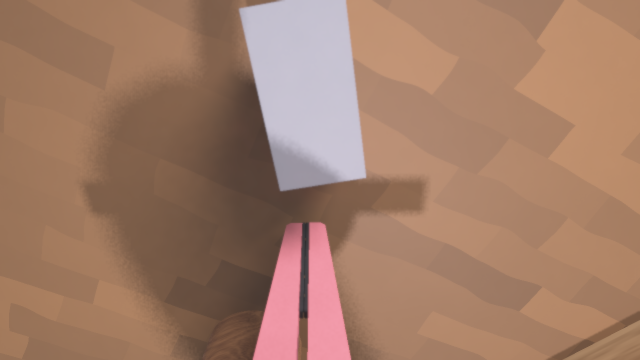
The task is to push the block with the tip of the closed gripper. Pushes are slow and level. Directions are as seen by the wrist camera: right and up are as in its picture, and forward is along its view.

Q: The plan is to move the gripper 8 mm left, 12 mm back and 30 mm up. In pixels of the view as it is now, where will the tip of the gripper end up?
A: (284, 151)

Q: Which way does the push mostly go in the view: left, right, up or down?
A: up

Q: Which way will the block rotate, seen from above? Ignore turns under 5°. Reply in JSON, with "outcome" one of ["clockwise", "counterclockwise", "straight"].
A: {"outcome": "clockwise"}
